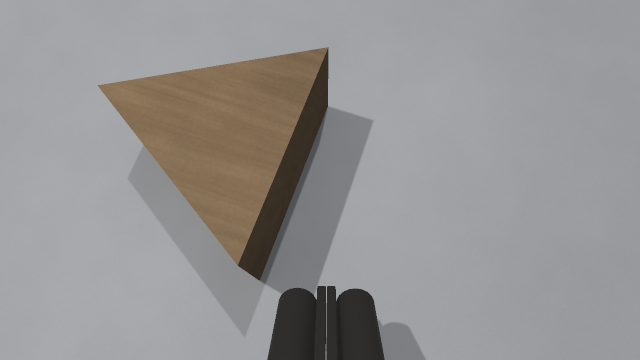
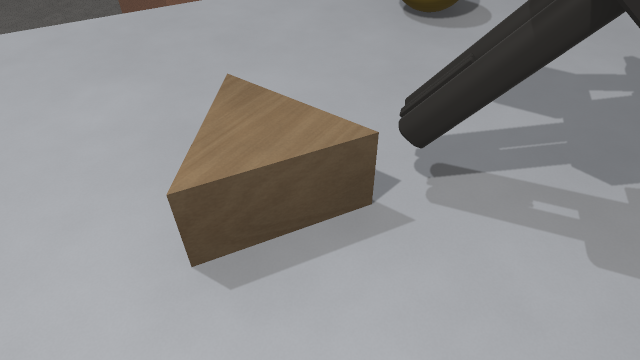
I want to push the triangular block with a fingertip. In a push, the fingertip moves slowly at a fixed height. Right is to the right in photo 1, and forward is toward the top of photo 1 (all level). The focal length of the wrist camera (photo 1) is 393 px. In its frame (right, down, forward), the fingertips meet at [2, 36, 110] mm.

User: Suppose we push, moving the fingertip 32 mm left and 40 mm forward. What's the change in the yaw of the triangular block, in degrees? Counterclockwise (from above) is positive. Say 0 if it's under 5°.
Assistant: -39
